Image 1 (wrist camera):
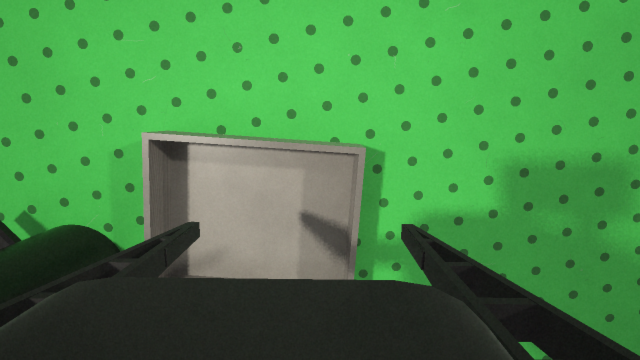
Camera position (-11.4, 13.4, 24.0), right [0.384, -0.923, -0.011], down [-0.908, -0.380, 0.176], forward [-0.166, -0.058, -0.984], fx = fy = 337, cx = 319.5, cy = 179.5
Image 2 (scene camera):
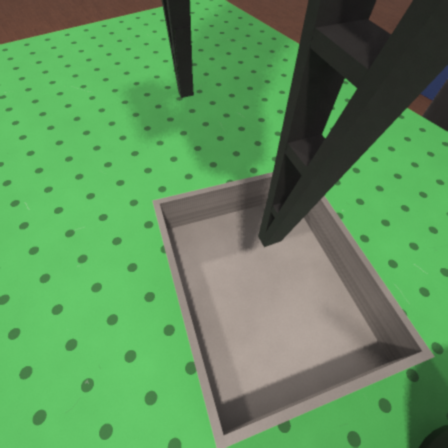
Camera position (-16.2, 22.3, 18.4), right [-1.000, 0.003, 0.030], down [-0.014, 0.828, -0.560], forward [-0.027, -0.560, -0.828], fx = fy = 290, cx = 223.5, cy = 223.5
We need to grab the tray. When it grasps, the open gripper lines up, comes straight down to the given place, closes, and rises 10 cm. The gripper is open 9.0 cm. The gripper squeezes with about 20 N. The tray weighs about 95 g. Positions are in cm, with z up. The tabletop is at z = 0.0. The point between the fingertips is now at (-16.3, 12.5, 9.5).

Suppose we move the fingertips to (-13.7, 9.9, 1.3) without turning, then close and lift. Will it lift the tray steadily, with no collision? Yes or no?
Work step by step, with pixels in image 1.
Open fingertips: (291, 171) and (423, 172)
Their height above the table: 1.3 cm
Way in: clear.
The fingers overlap it by 2.2 cm from their tips.
Width at the pads: 0.3 cm
Once gripped, the pads press on it head-on.
Weight: about 95 g
Center of mass: (257, 217), 7.6 cm horizontally from the middle of where it's gripped
The pads can hold that.
Answer: Yes

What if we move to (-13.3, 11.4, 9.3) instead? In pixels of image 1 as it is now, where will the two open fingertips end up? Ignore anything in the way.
(247, 177) and (452, 179)

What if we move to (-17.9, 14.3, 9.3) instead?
(152, 244) and (348, 246)

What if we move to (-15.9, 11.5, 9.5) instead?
(224, 229) and (426, 231)

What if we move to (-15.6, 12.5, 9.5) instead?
(205, 215) and (408, 217)

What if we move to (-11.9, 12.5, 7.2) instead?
(245, 136) and (427, 137)

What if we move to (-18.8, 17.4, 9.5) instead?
(78, 238) and (277, 240)

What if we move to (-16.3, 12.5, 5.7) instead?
(224, 207) and (385, 208)

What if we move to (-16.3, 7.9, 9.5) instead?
(296, 267) and (494, 269)
